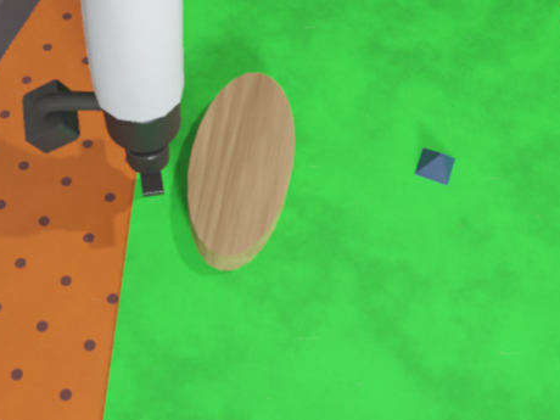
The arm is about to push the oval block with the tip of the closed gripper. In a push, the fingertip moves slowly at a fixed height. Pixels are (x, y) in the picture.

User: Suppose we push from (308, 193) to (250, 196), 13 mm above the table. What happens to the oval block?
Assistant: It slides, and turns clockwise by about 20° (seen from above).

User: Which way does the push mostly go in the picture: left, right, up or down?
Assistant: left
